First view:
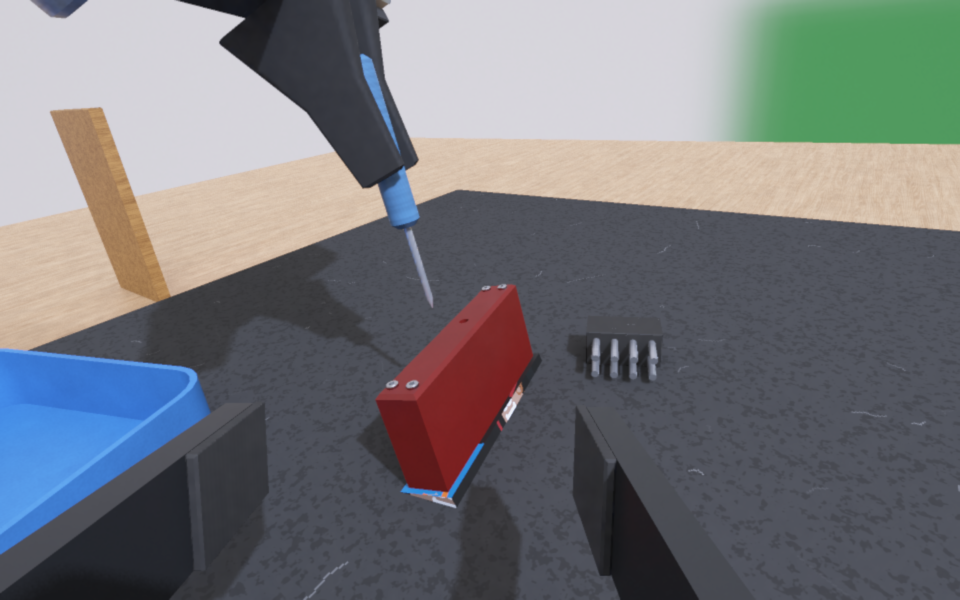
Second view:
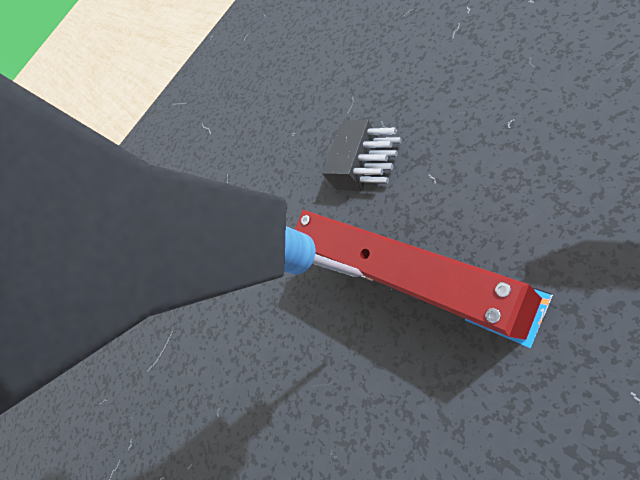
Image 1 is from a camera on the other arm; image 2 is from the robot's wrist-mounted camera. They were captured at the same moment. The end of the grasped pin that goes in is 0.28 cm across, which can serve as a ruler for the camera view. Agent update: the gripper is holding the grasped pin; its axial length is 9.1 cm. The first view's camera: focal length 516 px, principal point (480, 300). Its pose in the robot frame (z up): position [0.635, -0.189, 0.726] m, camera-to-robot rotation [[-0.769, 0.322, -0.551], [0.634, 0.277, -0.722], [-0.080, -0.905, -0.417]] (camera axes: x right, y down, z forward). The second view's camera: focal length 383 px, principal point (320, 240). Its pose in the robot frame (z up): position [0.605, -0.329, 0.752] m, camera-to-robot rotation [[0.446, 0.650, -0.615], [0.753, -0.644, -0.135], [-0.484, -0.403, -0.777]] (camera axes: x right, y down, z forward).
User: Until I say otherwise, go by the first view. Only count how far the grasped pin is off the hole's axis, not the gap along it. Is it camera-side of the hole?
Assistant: Yes.
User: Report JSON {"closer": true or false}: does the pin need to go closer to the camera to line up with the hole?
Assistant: {"closer": false}
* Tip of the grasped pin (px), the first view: (432, 307)
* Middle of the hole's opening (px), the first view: (463, 321)
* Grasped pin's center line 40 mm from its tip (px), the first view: (400, 207)
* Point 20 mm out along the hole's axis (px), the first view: (450, 274)
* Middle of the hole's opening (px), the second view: (364, 253)
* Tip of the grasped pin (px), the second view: (362, 274)
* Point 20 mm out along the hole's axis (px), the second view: (335, 241)
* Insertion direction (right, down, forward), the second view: [0.56, 0.23, 0.79]
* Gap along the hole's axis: 10.1 mm
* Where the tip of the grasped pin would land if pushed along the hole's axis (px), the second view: (375, 279)
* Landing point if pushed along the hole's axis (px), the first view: (439, 331)
